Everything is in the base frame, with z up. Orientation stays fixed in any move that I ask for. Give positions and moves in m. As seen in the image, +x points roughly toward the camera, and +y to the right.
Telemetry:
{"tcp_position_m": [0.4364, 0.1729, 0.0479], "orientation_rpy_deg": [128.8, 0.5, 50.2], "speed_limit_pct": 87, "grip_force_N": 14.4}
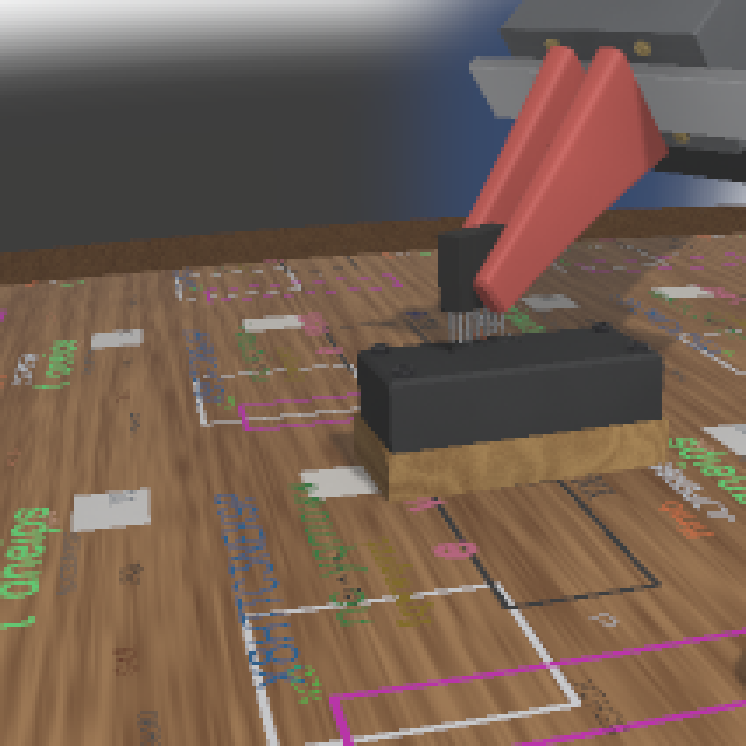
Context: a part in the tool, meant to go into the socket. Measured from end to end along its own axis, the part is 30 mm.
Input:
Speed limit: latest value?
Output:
87%
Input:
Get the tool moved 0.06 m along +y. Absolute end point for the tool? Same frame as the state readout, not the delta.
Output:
[0.4364, 0.2329, 0.0479]
